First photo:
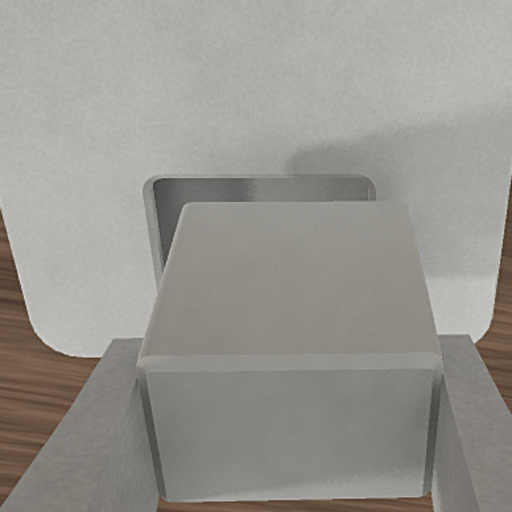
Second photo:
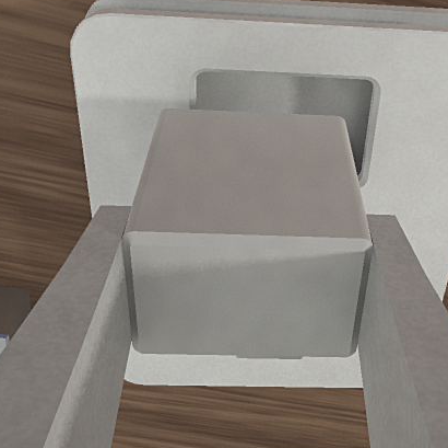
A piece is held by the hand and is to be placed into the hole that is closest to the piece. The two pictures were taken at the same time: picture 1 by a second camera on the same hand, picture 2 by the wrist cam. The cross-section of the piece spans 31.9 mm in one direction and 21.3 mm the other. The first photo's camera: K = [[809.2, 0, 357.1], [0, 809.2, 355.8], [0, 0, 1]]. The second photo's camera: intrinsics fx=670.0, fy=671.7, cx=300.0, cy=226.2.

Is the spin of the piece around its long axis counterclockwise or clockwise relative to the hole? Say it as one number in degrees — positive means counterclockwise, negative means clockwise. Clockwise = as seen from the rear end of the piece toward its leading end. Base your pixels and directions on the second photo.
0
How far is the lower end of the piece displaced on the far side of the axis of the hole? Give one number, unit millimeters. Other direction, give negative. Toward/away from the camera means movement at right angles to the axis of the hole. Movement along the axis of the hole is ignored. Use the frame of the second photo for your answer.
1.5
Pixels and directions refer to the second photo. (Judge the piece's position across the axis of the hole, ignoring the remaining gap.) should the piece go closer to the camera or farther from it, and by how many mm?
closer to the camera, 1.5 mm
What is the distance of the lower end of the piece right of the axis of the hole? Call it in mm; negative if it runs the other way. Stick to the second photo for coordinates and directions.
-5.8
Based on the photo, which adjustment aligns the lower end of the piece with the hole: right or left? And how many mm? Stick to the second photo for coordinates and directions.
5.8 mm right
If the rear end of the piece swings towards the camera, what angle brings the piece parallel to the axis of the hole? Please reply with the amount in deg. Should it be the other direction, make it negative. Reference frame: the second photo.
-1
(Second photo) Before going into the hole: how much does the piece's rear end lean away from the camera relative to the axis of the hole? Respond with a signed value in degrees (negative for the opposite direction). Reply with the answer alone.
-1
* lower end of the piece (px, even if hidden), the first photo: [298, 264]
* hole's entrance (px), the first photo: [263, 247]
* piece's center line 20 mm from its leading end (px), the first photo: [296, 342]
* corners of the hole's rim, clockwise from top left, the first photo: [147, 180], [369, 180], [366, 307], [165, 309]
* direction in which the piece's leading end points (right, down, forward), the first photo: [-0.04, -0.59, 0.81]
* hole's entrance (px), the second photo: [283, 133]
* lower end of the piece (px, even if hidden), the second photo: [251, 163]
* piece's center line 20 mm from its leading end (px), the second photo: [249, 226]
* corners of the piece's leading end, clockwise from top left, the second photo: [166, 111], [338, 119], [328, 210], [171, 204]
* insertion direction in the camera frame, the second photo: [-0.04, -0.58, 0.81]
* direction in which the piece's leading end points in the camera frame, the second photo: [-0.04, -0.57, 0.82]
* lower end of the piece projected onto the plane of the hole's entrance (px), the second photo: [252, 140]
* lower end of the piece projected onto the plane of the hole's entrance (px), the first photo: [299, 237]
